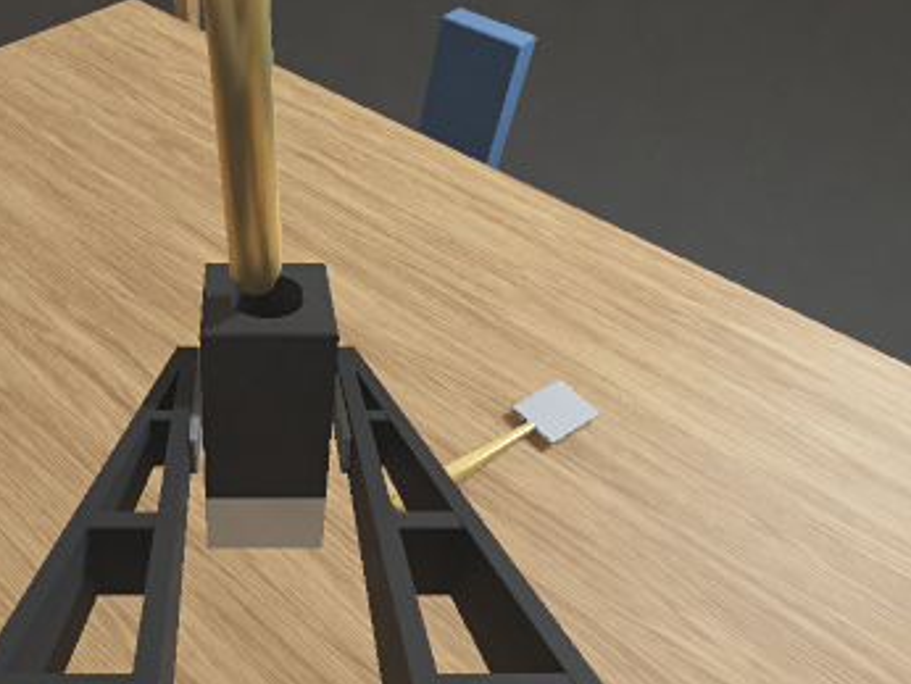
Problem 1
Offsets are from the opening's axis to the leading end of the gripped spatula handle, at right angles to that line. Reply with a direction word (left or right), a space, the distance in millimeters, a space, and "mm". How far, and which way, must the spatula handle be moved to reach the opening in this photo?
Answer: right 1.8 mm
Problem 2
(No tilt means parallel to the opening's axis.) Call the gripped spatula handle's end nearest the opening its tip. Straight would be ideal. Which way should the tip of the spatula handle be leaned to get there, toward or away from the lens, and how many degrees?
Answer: Toward the lens, 6.9°
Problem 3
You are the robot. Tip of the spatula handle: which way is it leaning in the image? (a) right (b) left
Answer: a
